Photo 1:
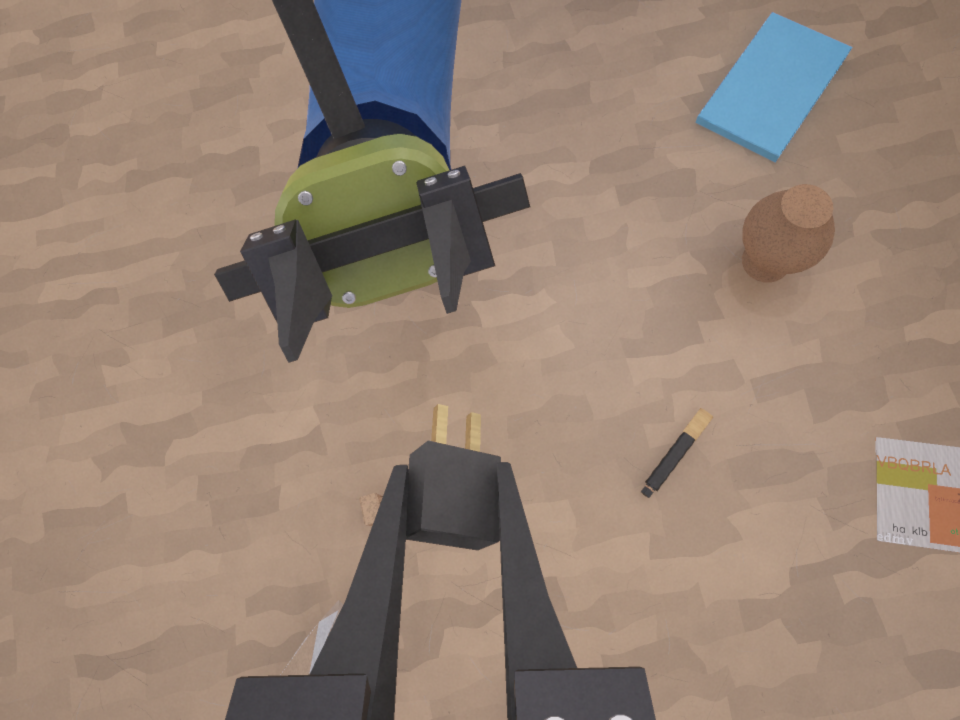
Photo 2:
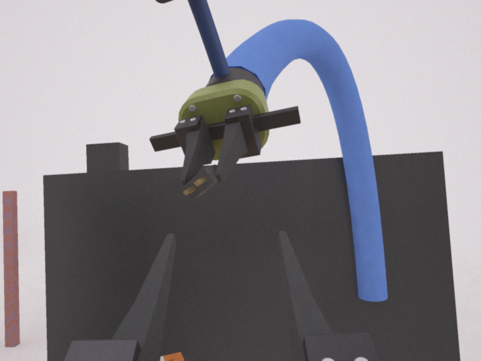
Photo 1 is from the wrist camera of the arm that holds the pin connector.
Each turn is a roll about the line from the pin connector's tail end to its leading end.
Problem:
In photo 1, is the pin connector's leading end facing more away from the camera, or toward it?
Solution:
away

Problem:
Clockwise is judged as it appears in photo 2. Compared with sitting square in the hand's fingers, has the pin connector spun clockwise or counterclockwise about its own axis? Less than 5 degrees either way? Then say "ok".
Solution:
counterclockwise

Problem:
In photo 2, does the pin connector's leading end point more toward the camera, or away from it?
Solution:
toward

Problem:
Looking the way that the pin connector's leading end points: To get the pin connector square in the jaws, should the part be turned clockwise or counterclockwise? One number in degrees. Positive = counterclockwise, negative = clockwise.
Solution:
29

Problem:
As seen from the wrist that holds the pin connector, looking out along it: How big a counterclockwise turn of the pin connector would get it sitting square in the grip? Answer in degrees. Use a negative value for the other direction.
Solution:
29
